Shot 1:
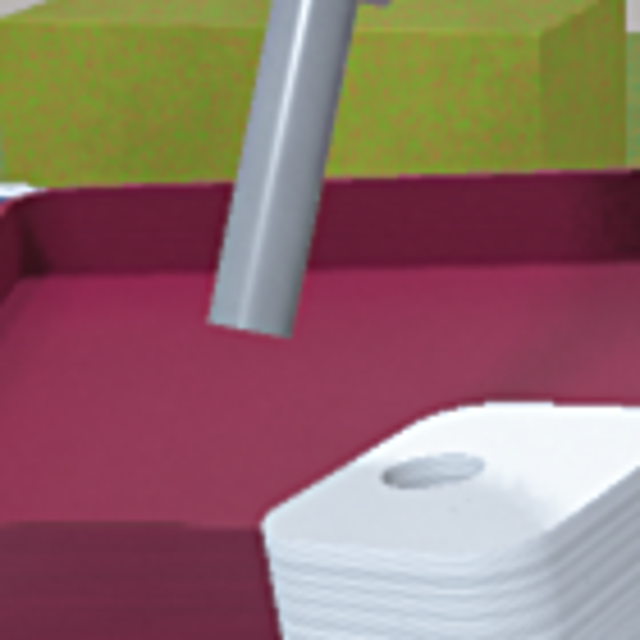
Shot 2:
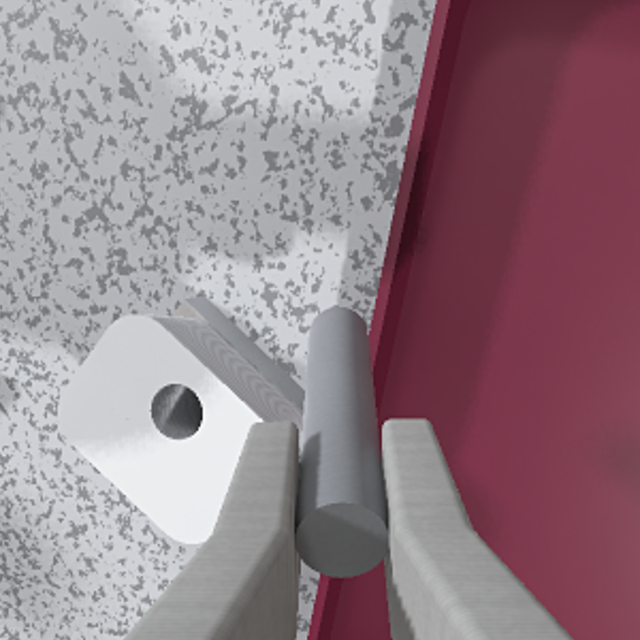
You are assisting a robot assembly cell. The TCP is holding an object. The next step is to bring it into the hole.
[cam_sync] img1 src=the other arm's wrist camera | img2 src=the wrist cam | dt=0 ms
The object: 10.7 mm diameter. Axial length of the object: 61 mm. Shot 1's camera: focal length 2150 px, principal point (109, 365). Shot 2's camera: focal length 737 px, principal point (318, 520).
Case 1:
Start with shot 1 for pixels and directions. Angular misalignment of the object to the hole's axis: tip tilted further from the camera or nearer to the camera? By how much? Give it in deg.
Nearer, 14°
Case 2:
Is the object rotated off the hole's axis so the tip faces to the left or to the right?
Left
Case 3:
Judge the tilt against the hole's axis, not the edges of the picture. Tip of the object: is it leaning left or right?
Left.
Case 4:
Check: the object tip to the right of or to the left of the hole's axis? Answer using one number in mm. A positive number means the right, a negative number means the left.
-18.4
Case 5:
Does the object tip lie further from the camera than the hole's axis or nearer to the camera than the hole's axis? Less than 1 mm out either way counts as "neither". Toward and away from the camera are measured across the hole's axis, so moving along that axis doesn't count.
Further
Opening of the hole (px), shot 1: (433, 470)
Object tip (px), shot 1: (249, 330)
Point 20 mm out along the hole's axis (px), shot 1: (405, 296)
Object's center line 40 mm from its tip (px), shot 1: (312, 17)
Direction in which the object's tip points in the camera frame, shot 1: [-0.19, 0.98, 0.04]
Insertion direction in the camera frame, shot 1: [0.19, 0.95, 0.24]
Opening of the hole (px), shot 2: (176, 412)
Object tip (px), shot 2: (338, 335)
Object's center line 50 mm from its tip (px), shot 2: (341, 488)
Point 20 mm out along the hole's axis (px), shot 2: (132, 422)
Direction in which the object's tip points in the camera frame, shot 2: [0.02, -0.59, 0.81]
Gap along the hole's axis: 10.8 mm
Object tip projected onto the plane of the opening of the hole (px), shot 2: (349, 335)
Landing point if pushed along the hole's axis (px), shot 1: (264, 411)
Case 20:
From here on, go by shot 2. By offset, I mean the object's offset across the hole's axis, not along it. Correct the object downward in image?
Yes
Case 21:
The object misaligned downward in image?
No
